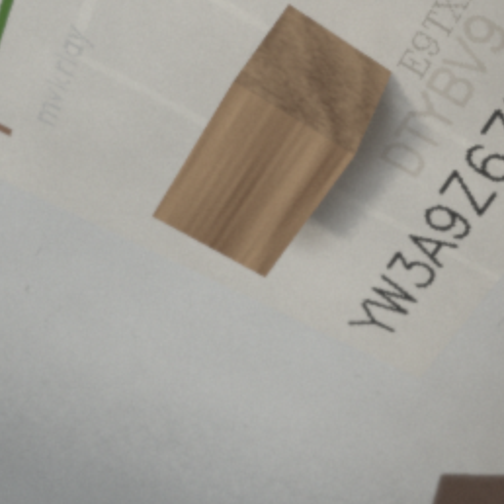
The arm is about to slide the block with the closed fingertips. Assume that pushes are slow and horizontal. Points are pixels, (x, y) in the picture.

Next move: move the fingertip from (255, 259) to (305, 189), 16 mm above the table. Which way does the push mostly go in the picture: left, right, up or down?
up

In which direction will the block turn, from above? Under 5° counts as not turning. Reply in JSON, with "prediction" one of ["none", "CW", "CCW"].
{"prediction": "CCW"}
